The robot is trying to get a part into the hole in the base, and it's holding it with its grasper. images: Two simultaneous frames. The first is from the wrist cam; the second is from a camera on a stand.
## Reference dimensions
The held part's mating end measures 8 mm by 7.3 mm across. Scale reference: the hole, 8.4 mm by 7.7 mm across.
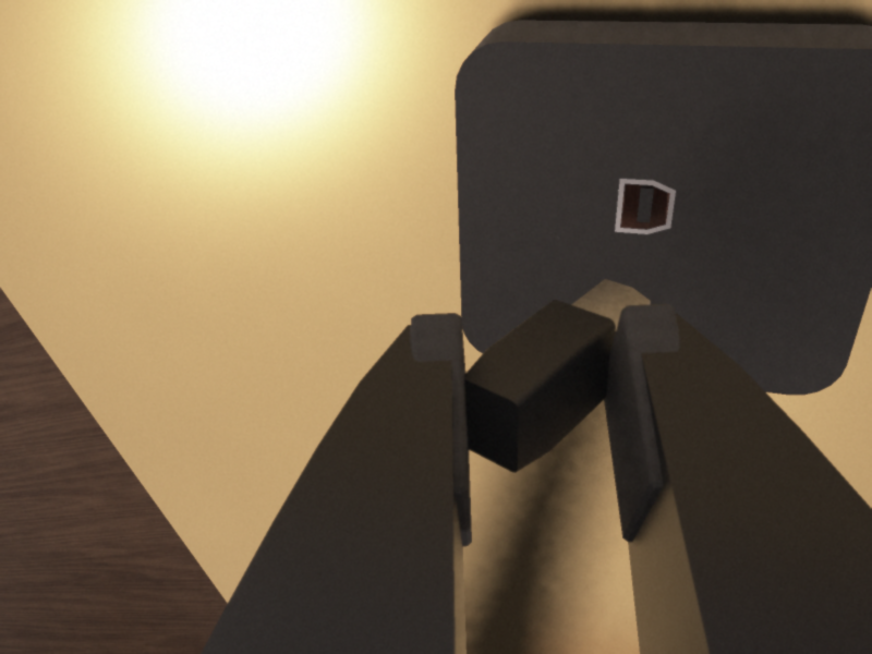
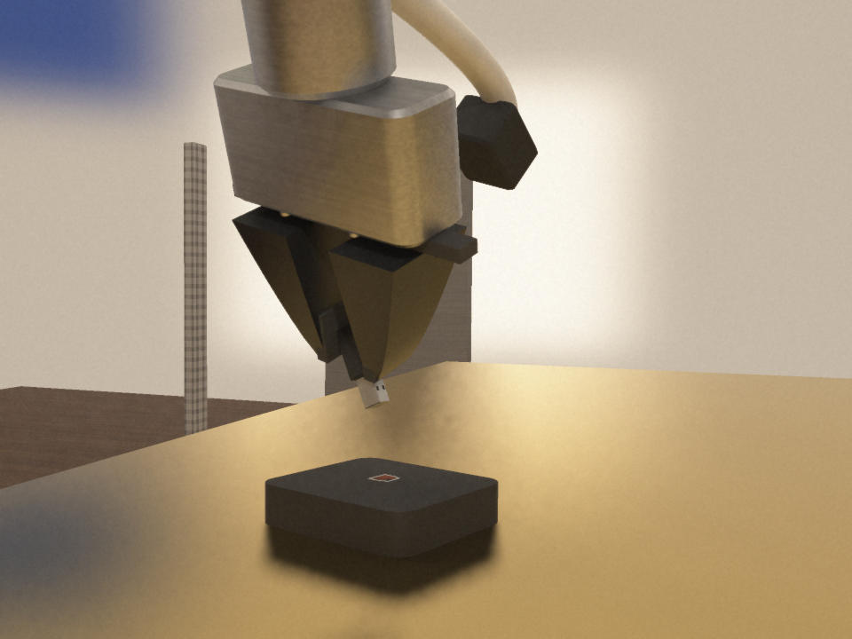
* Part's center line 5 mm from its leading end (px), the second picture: (374, 392)
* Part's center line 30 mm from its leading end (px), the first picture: (503, 413)
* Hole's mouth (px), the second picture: (385, 478)

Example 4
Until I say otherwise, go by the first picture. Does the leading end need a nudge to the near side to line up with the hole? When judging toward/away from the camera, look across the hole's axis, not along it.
Yes

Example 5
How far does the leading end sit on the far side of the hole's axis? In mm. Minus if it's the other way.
3.0
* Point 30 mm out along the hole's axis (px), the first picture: (636, 296)
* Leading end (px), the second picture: (378, 405)
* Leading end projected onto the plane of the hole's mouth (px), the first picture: (636, 222)
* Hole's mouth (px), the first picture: (645, 207)

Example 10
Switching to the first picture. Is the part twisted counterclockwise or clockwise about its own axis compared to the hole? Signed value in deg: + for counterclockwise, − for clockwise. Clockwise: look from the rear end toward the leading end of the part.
1
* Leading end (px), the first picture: (626, 309)
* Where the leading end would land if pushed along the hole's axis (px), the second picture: (377, 479)

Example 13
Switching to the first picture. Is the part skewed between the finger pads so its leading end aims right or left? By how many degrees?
Right, 39°

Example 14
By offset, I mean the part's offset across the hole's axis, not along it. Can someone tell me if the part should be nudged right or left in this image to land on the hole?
It should be nudged right.
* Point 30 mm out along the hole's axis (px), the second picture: (385, 401)

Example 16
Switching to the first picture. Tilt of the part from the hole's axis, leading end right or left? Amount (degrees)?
Right, 25°

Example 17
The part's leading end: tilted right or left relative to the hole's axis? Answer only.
Right
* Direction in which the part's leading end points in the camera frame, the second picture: [0.32, 0.92, -0.23]
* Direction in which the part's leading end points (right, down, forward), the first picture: [0.65, -0.43, 0.62]

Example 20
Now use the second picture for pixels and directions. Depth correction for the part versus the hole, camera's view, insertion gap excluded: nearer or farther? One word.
farther

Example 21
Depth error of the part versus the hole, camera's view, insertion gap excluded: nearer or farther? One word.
nearer
